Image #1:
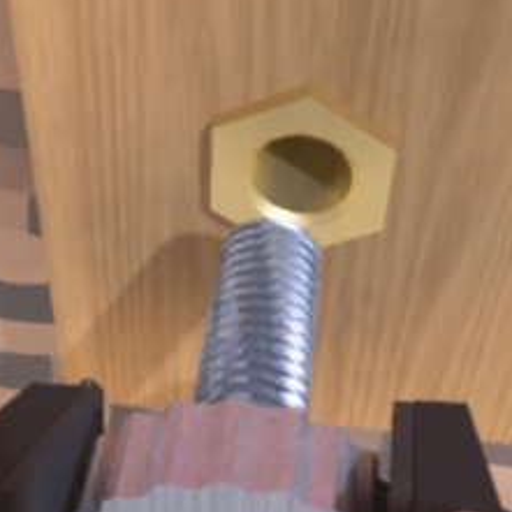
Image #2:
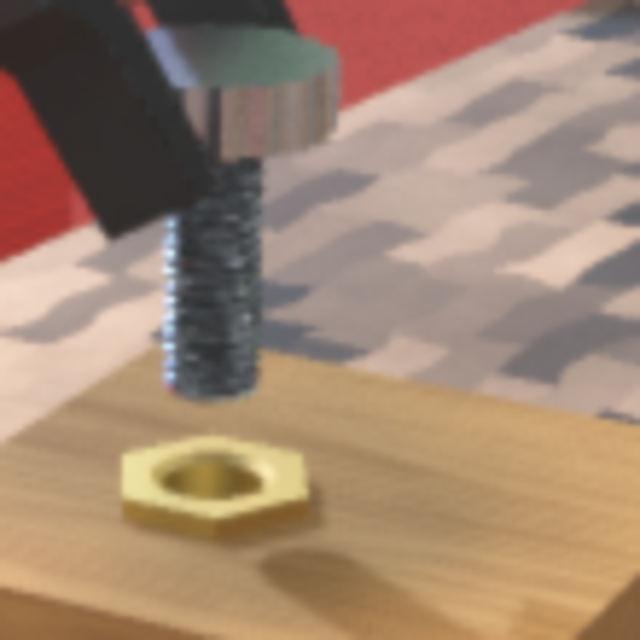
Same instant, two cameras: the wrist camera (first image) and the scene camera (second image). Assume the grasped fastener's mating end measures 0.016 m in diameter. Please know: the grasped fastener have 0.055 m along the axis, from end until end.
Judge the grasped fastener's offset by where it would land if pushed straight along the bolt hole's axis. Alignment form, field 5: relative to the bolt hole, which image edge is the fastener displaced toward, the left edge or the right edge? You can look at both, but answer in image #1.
Left edge
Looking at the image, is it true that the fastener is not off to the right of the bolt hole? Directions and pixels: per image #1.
Yes
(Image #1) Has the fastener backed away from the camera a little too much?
Yes
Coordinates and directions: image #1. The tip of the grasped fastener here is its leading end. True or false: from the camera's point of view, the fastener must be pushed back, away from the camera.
False
